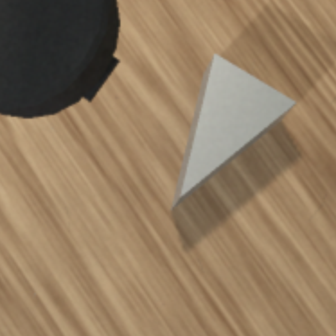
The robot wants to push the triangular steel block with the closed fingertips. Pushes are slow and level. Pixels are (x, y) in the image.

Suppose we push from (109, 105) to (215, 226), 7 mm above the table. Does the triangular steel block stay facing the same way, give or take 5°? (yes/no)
no
